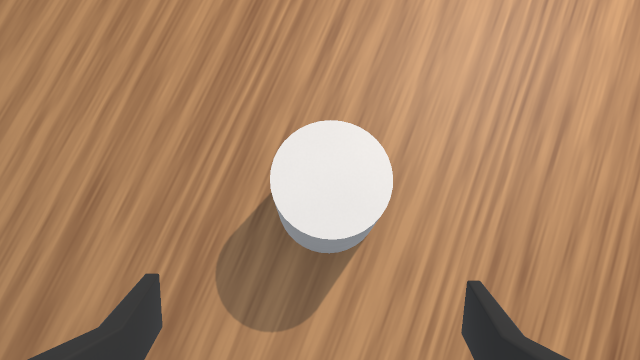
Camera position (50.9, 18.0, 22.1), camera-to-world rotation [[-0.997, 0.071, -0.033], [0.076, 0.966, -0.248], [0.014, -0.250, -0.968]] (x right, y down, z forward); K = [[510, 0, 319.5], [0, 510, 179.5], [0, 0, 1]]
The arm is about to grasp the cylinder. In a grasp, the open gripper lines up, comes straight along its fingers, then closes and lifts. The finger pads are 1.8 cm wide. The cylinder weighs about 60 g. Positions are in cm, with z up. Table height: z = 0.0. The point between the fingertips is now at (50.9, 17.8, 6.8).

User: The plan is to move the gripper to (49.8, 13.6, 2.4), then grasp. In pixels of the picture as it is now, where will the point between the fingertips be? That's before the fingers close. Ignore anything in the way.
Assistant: (332, 194)

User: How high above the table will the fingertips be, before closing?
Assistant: 2.4 cm

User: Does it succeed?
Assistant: Yes

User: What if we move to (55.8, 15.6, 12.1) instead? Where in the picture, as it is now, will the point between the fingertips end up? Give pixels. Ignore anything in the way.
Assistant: (55, 202)
